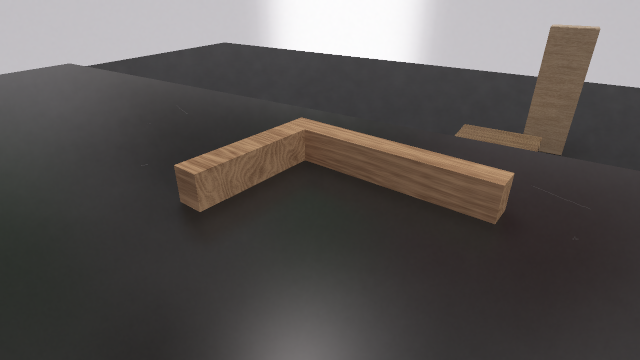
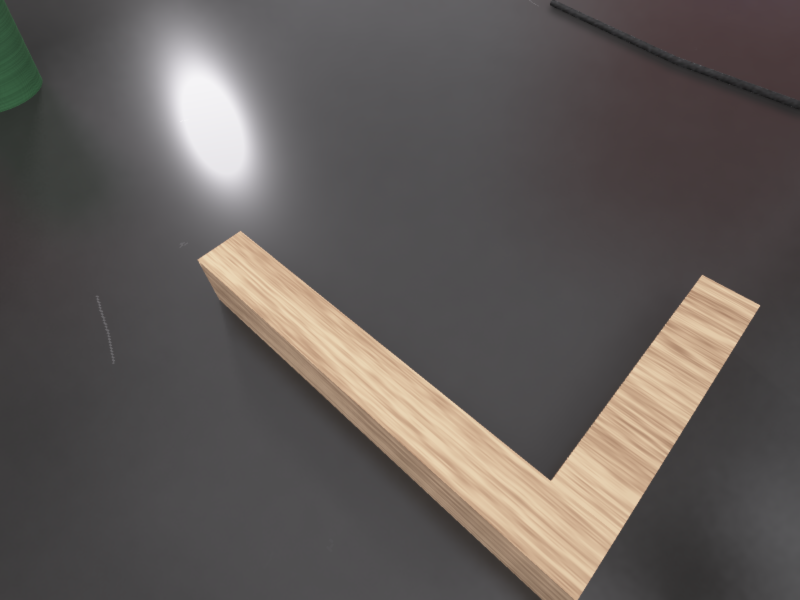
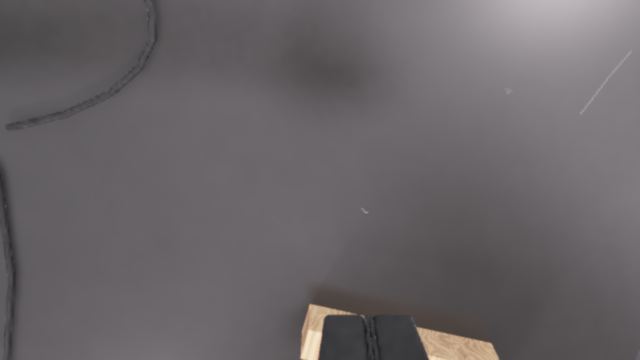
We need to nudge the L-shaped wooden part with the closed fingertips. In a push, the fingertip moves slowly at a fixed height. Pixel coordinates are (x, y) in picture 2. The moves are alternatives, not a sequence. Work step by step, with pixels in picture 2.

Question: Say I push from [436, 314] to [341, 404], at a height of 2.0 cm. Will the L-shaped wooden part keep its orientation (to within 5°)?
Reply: Center of mass: [473, 393]
Looking along the push, its line passes 2.6 cm right of the center of mass.
Pushing on the right turns it counterclockwise.
Answer: No.

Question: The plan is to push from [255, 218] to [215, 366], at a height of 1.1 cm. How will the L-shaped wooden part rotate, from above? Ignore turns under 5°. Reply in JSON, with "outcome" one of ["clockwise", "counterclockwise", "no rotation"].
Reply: Center of mass: [473, 393]
Looking along the push, its line passes 8.7 cm right of the center of mass.
Pushing on the right turns it counterclockwise.
Answer: {"outcome": "counterclockwise"}

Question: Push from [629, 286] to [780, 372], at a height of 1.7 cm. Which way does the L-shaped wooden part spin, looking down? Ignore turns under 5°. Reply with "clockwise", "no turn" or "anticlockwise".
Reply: Center of mass: [473, 393]
Looking along the push, its line passes 6.8 cm left of the center of mass.
Pushing on the left turns it clockwise.
Answer: clockwise

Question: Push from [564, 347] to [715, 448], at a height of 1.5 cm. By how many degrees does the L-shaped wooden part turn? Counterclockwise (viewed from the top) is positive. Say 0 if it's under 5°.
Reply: Center of mass: [473, 393]
Looking along the push, its line passes 3.2 cm left of the center of mass.
Pushing on the left turns it clockwise.
Answer: -12

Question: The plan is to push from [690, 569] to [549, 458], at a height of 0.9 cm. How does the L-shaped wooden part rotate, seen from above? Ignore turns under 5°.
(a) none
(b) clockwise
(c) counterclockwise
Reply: Center of mass: [473, 393]
The line of the push goes through the center of mass.
That leaves almost no lever to turn it.
Answer: a
